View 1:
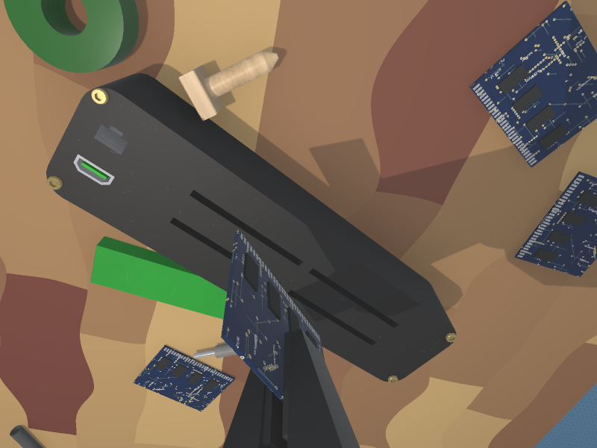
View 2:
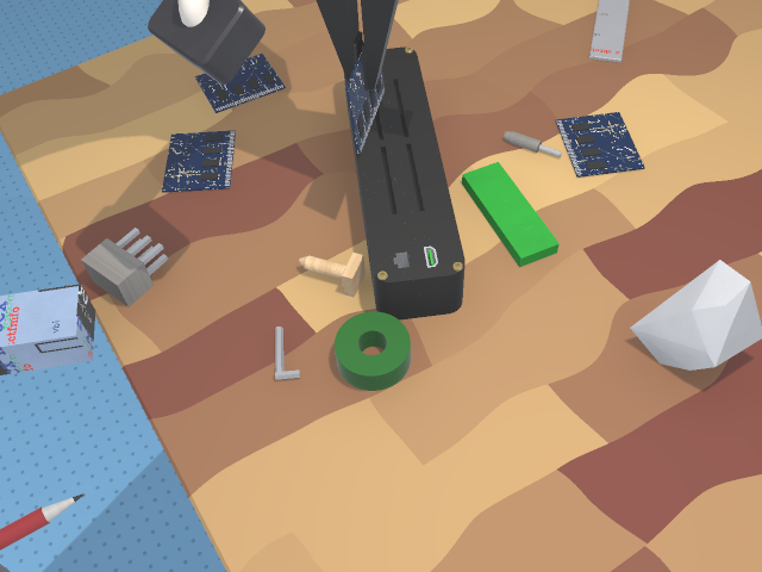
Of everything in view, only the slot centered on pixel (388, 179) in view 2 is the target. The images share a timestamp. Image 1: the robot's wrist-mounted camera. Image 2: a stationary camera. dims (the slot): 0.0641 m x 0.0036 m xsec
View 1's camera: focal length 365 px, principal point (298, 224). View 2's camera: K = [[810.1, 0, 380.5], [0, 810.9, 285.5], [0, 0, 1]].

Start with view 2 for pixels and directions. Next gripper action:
Tilt the held board's back end 4° right, pivoting on its leading end. Turn it 22° counterclockwise, as seen from its back end. Move the held board 0.9 cm right and 1.4 cm towards the camera. Then push it straight in.
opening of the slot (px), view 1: (249, 230)
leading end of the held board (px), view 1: (281, 289)
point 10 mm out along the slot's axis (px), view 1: (247, 241)
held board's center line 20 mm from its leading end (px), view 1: (284, 325)
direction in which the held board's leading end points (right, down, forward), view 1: [-0.09, -0.46, 0.88]
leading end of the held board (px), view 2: (371, 121)
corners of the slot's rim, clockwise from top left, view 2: (380, 146), (385, 146), (397, 213), (392, 214)
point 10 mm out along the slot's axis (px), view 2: (388, 168)
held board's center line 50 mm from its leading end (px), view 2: (361, 57)
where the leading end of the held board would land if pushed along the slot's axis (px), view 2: (375, 165)
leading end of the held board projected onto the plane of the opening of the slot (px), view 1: (283, 236)
